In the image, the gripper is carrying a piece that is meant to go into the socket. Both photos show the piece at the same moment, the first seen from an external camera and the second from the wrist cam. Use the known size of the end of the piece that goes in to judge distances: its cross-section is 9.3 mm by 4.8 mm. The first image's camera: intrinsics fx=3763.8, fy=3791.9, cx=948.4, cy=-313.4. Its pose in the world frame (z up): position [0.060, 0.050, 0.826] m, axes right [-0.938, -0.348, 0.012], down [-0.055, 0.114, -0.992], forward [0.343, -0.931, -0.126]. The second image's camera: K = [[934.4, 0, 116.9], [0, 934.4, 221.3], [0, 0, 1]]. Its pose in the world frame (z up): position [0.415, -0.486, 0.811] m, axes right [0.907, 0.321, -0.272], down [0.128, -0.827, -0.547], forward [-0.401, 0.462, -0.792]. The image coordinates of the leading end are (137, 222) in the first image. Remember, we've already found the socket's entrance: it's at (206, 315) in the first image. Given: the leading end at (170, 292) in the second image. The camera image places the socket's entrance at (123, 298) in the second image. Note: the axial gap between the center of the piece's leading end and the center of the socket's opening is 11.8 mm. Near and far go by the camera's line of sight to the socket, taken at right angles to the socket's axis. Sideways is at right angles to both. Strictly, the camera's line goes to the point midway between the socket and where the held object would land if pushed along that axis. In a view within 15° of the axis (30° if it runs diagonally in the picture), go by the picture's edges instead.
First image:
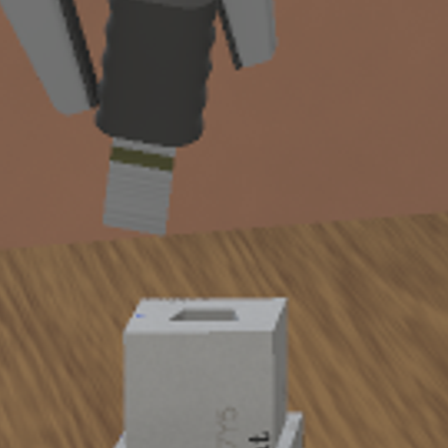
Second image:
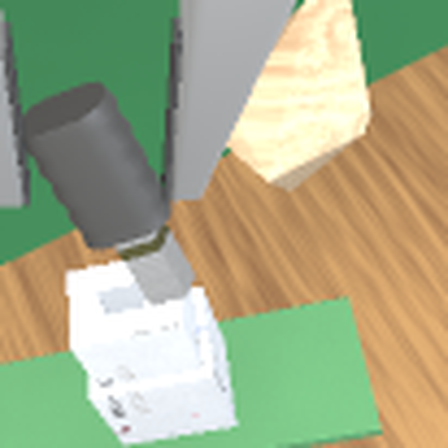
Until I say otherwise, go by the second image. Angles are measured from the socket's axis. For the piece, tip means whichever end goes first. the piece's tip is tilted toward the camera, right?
yes
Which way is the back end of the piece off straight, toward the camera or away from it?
Away from the camera, by 19°.
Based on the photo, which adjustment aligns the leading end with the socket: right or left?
left
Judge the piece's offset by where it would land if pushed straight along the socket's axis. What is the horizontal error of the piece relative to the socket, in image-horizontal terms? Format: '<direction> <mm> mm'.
right 8.1 mm
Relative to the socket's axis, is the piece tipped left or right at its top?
left
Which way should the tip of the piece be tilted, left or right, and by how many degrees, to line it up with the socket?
Left, 4 degrees
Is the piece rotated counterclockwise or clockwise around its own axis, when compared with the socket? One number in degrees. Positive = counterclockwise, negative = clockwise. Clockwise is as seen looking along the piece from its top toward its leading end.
-3
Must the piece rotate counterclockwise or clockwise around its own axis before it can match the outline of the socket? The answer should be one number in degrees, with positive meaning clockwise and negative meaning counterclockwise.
-3
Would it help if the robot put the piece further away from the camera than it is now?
Yes
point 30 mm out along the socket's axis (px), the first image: (203, 113)
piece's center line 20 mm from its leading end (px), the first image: (151, 106)
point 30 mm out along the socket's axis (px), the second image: (73, 209)
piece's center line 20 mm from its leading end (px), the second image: (119, 207)
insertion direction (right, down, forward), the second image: [0.27, 0.55, 0.79]
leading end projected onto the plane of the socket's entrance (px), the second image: (185, 324)
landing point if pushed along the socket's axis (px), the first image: (138, 299)
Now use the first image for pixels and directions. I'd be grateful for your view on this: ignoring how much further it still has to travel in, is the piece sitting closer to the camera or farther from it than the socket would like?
farther
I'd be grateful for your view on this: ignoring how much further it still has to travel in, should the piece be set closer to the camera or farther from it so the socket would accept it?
closer
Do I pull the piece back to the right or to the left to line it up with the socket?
right
